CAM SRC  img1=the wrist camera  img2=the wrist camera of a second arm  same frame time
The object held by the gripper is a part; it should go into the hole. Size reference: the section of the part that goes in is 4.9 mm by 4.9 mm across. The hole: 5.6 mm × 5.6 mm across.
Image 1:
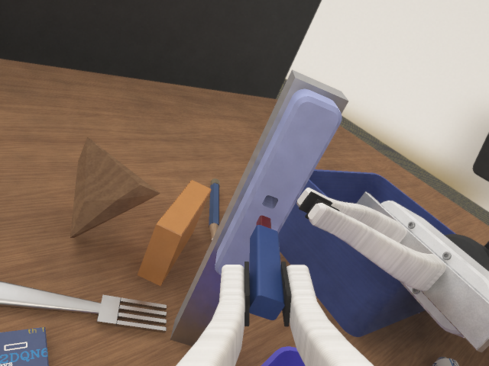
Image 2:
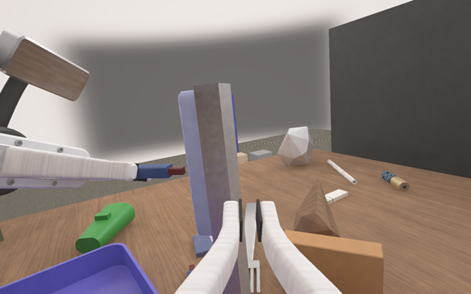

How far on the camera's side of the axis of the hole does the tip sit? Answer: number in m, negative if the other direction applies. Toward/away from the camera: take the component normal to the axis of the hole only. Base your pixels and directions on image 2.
-0.0024
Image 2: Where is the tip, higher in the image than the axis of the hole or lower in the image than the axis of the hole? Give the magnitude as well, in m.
lower, 0.0043 m
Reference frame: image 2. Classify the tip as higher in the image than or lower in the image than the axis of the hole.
lower
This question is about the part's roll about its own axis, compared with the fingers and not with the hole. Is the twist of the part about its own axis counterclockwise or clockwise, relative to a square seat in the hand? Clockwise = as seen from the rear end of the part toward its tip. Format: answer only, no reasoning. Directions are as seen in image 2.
clockwise
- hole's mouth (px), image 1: [270, 202]
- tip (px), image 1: [263, 221]
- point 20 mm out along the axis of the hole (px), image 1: [272, 229]
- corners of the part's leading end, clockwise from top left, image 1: [260, 214], [271, 218], [266, 227], [255, 223]
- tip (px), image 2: [183, 170]
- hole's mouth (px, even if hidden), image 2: [193, 164]
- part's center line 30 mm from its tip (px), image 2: [144, 171]
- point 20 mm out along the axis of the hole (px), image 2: [165, 164]
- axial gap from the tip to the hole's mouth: 0.0082 m
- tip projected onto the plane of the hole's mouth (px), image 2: [195, 170]
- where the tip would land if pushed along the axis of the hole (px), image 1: [263, 210]
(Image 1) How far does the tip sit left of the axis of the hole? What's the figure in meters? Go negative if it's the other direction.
0.0031
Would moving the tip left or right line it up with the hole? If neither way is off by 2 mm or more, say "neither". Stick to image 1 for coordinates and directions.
right
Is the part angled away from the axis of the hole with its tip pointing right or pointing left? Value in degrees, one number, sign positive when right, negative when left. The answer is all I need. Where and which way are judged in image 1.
0
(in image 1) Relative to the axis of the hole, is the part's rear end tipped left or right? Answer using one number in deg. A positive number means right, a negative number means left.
0
